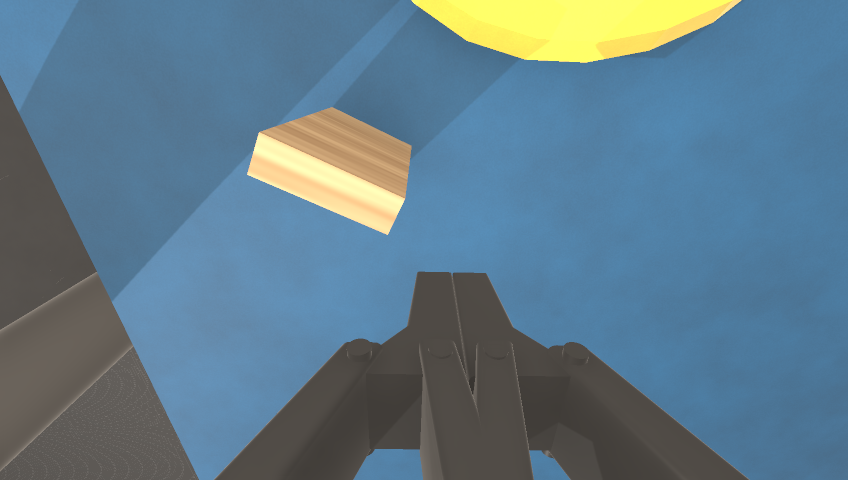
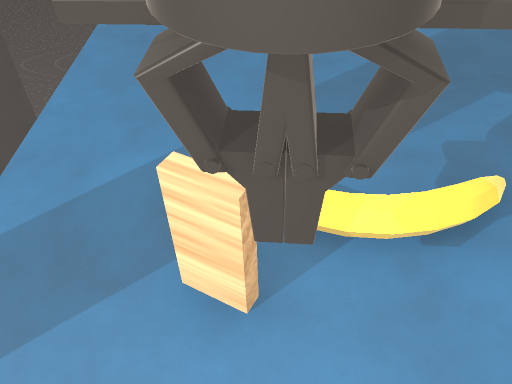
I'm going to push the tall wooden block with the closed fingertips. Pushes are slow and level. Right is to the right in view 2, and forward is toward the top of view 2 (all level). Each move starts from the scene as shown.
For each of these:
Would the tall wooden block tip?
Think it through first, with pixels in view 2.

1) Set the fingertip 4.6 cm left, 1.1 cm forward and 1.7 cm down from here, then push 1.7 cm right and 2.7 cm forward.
Center of mass: [213, 238]
Path: [164, 230] to [213, 182]
The push is 7.2 cm up, and the edge of the base is 0.6 cm past the center of mass.
Tipping takes table friction over about 0.1, and most tables have more.
Answer: Yes

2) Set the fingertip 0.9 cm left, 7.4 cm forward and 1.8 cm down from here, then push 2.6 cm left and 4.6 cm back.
Center of mass: [213, 238]
Path: [259, 136] to [198, 202]
The push is 7.1 cm up, and the edge of the base is 0.6 cm past the center of mass.
Tipping takes table friction over about 0.1, and most tables have more.
Answer: Yes
